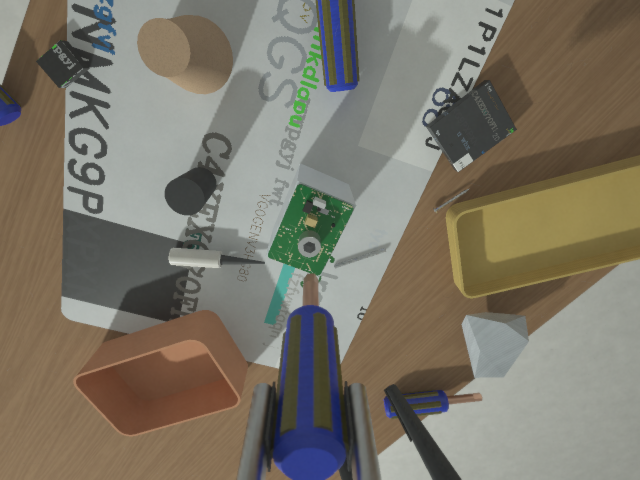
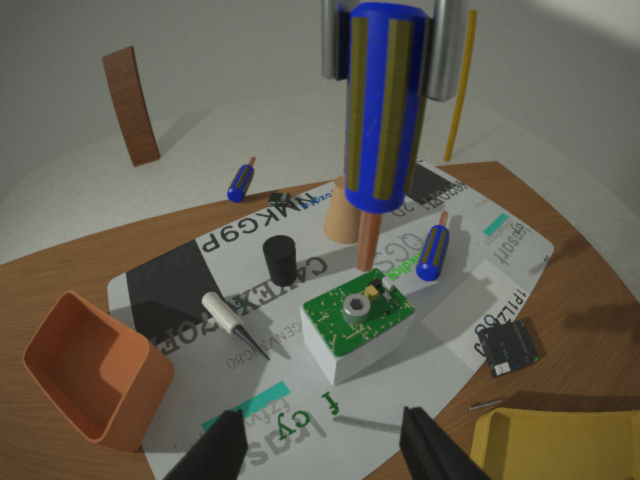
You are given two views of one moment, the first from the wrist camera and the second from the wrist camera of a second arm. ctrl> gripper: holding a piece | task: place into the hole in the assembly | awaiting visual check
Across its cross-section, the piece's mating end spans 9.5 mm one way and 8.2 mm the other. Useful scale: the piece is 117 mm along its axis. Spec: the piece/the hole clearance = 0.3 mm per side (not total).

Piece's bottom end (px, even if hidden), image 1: (310, 278)
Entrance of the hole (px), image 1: (309, 247)
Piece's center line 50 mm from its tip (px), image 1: (310, 330)
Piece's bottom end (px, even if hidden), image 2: (364, 266)
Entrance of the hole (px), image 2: (357, 304)
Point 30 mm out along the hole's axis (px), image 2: (362, 274)
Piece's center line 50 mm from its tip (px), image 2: (376, 183)
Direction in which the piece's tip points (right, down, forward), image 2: [0.01, 0.72, 0.70]
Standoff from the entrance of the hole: 40.4 mm
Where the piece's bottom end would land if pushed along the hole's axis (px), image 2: (356, 307)
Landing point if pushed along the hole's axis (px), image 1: (311, 250)
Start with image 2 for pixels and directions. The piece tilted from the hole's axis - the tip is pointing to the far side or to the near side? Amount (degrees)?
Far side, 0.4°
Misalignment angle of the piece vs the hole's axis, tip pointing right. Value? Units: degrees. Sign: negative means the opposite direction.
+0.1
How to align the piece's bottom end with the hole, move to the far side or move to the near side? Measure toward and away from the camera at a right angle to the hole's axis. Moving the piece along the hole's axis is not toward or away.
Far side
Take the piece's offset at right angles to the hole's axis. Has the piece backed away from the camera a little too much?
No
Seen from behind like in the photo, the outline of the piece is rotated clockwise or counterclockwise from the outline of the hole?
counterclockwise
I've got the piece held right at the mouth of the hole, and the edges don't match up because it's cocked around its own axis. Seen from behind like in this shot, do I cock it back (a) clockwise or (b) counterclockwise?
a
